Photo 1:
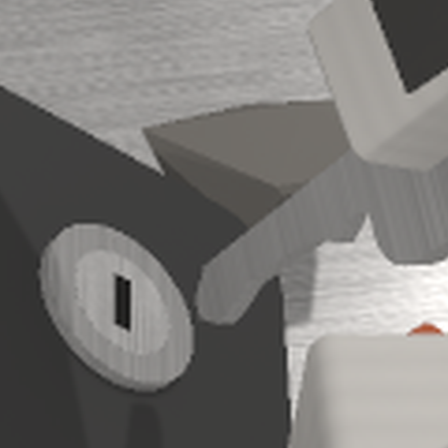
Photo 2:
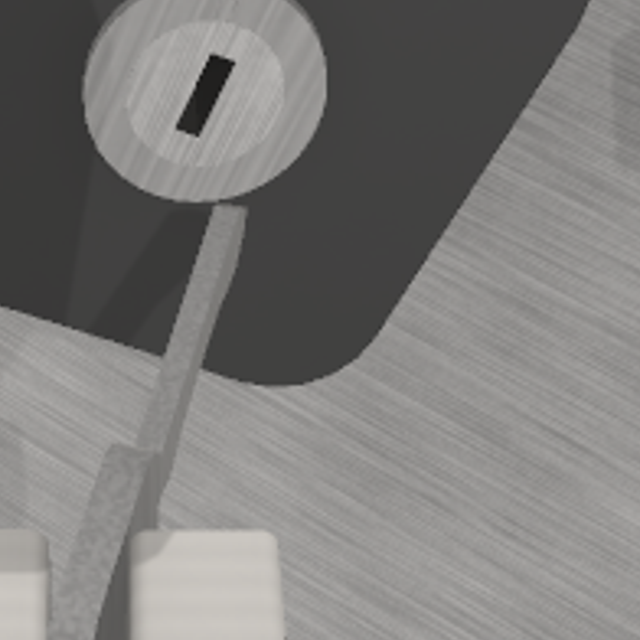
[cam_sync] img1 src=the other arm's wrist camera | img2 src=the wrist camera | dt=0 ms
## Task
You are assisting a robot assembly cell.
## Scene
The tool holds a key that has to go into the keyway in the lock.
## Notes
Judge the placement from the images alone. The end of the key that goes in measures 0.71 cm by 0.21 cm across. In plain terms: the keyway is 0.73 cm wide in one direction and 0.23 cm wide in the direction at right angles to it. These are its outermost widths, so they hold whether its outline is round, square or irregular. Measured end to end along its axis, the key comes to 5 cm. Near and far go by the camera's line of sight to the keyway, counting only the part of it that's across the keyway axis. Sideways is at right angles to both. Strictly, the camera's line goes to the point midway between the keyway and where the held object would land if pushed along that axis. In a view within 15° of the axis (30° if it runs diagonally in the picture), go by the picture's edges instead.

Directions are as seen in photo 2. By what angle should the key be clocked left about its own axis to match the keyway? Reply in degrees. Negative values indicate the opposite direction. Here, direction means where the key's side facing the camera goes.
-21.6

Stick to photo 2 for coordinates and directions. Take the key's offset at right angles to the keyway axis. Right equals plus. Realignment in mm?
-1.4 mm

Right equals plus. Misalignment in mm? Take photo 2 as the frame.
1.4 mm

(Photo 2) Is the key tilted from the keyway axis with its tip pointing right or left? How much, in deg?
Right, 16.9 degrees

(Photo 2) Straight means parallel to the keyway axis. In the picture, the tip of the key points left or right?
right

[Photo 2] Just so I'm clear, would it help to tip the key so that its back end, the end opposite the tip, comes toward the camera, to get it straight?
Yes

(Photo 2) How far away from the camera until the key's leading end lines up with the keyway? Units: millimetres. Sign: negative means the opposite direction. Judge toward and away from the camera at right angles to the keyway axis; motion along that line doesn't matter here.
-5.9

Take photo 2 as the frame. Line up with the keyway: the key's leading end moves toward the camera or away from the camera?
Toward
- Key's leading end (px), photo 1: [205, 308]
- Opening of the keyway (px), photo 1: [122, 302]
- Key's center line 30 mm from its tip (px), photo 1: [368, 185]
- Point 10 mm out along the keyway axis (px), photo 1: [182, 252]
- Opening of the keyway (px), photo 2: [204, 95]
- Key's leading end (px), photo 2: [233, 215]
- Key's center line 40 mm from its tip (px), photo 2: [106, 605]
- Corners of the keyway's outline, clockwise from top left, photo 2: [211, 52], [236, 61], [198, 137], [174, 128]
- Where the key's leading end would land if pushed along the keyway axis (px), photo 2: [227, 156]
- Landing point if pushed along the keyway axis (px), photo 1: [152, 349]

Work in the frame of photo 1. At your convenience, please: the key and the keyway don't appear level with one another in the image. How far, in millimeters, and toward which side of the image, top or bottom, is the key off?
Toward the bottom, 6.0 mm

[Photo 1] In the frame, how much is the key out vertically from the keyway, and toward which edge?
6.0 mm, toward the bottom edge
